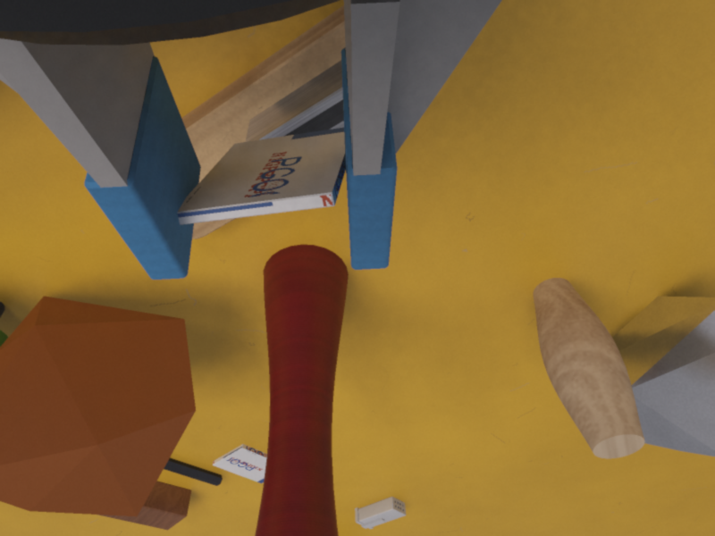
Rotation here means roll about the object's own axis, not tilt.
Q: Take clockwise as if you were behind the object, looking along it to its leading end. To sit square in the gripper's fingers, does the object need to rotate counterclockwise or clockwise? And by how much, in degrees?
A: 8° clockwise
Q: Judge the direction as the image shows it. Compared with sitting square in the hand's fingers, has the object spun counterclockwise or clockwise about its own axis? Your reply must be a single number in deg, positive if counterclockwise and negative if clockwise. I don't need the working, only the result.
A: 8
